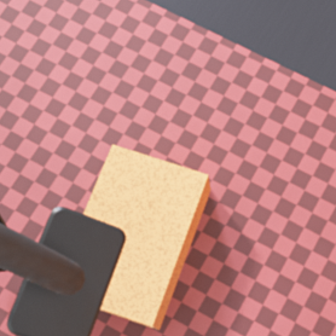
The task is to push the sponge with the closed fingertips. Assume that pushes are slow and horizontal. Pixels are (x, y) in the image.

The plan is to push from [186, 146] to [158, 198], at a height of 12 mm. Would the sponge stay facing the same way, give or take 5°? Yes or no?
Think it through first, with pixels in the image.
In the image, it goes mostly down.
The center of mass is at [135, 237].
The push's line passes through the center of mass.
Pushing down, through the center of mass, slides it with almost no turn.
Answer: Yes
